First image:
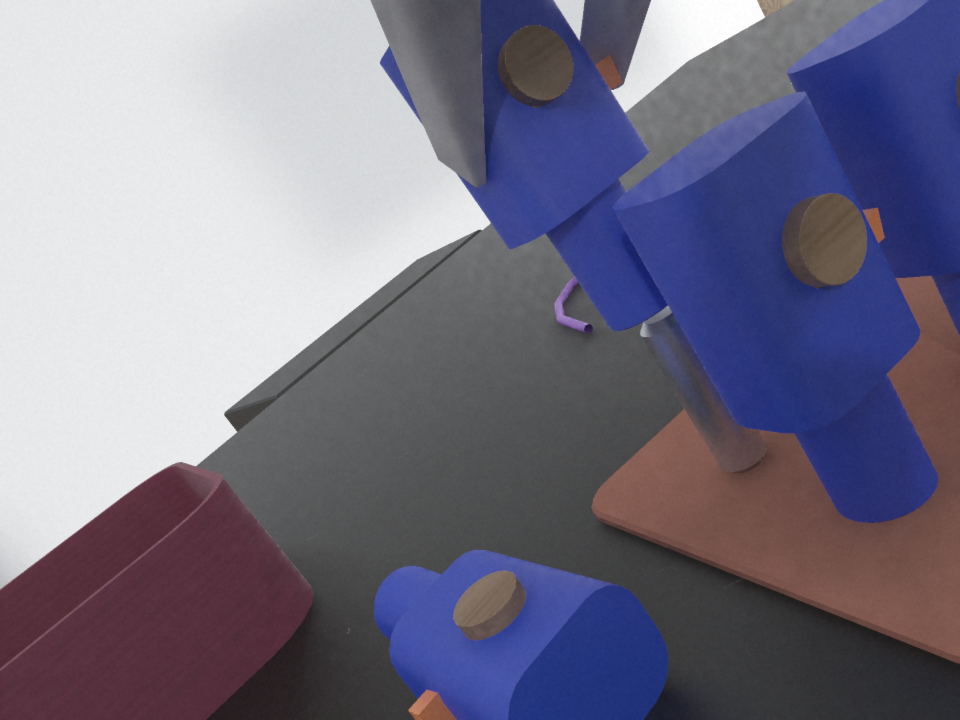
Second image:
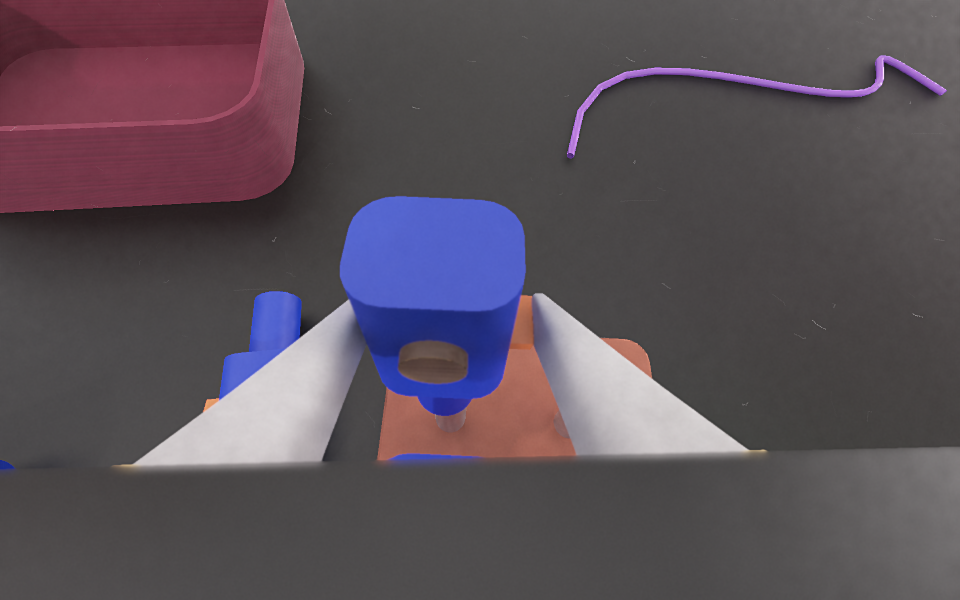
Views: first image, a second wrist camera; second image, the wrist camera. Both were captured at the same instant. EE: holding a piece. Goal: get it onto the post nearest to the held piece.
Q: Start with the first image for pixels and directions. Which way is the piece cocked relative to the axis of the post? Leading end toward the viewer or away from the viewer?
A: toward
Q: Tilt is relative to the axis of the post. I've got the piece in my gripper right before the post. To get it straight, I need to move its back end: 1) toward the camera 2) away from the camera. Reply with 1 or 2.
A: 1
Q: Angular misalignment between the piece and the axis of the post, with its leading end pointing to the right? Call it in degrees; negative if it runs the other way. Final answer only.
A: 3
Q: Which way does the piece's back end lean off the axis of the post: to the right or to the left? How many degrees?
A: 3° left
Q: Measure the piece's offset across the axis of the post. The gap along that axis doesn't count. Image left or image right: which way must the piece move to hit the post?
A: Image right
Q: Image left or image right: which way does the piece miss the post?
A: Image left
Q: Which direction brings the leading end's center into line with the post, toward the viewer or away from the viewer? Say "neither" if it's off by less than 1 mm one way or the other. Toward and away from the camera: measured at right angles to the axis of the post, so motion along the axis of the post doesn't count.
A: neither
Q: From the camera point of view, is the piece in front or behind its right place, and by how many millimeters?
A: In front, 0.6 mm
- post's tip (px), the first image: (660, 313)
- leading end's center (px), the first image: (647, 306)
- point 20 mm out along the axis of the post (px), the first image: (608, 225)
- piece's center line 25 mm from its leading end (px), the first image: (575, 197)
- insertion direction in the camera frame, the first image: [0.54, 0.81, 0.25]
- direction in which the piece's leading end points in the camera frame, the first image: [0.58, 0.79, 0.19]
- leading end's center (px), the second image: (445, 387)
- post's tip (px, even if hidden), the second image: (450, 390)
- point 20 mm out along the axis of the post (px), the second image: (450, 368)
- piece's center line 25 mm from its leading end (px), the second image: (442, 350)
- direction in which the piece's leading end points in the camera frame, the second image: [-0.02, 0.53, 0.85]
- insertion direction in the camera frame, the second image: [-0.04, 0.47, 0.88]
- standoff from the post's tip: 0.27 cm
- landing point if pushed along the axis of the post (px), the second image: (445, 389)
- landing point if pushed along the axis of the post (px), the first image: (654, 318)
